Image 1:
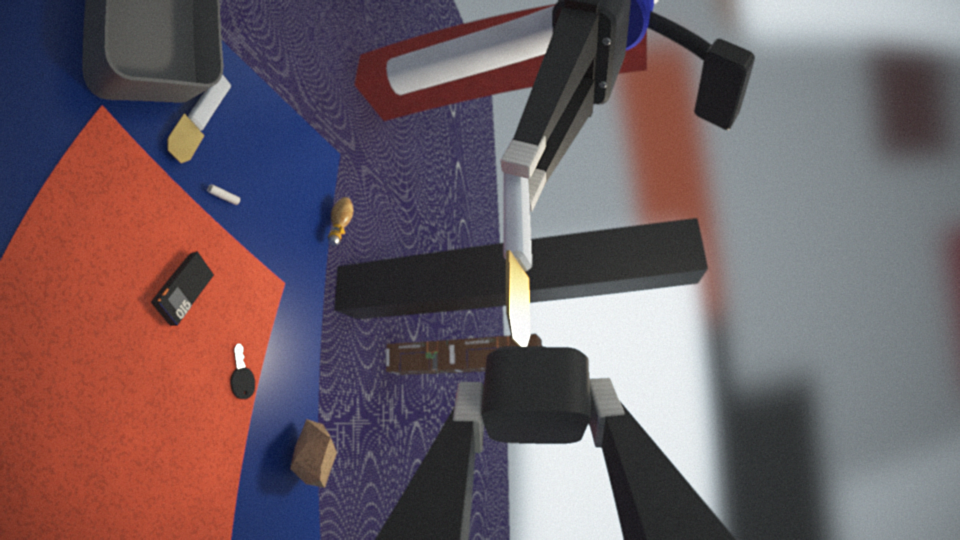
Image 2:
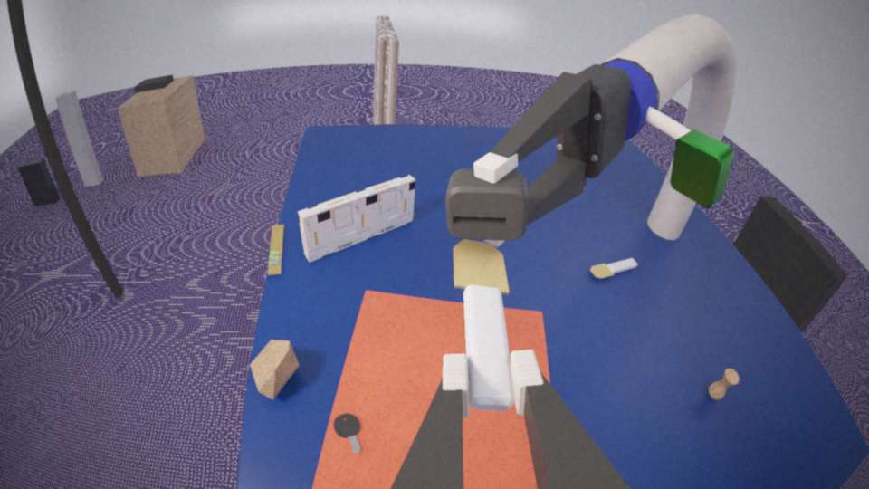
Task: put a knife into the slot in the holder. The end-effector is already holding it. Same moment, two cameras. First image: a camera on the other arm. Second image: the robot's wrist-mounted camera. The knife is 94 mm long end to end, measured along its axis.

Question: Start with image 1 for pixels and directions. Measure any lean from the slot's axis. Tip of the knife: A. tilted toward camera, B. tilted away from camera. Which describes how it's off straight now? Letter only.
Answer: B

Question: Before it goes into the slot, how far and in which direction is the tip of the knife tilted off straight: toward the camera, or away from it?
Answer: 7.7° away from the camera

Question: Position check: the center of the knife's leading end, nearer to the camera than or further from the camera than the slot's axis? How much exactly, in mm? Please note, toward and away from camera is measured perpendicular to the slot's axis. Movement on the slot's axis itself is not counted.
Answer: further, 0.5 mm

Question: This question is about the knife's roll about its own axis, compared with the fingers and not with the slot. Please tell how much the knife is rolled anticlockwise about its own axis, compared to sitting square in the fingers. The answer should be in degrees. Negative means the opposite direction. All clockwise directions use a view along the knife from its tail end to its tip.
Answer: -15.1

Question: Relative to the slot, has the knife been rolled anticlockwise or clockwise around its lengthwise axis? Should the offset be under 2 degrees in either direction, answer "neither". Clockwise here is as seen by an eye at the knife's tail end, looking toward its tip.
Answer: clockwise

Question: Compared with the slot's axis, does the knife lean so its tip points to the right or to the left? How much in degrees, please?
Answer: right, 2.8 degrees

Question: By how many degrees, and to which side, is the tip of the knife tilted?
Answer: 2.8° to the right

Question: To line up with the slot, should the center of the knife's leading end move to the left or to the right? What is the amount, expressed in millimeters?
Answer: right, 4.9 mm

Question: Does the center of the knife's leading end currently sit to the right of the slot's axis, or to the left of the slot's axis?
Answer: left

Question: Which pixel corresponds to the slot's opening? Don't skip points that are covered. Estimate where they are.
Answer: (530, 373)

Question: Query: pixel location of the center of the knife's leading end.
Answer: (518, 344)

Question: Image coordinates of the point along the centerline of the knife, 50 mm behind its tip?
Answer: (517, 234)

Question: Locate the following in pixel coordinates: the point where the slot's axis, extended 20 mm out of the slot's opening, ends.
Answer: (532, 326)

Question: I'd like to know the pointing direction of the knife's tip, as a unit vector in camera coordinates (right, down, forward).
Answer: [-0.03, 0.88, -0.48]

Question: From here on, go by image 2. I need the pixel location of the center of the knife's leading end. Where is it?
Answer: (477, 241)

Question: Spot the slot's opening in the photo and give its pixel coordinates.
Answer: (479, 220)

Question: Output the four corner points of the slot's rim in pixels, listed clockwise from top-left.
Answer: (452, 216), (506, 218), (505, 225), (452, 223)

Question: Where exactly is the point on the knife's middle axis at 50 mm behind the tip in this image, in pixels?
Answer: (484, 316)

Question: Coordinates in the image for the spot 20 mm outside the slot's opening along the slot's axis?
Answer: (476, 243)

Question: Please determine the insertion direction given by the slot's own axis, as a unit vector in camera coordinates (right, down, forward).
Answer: [0.16, -0.61, 0.78]

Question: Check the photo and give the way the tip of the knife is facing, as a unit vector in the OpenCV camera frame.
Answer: [0.02, -0.64, 0.77]

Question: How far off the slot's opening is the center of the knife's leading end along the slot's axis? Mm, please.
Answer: 12.3 mm

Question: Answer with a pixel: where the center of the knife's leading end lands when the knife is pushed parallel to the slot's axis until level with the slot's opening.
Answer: (478, 228)

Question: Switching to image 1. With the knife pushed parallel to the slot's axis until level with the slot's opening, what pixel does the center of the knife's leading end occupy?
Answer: (517, 373)

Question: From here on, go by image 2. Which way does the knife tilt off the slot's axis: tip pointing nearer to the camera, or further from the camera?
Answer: nearer
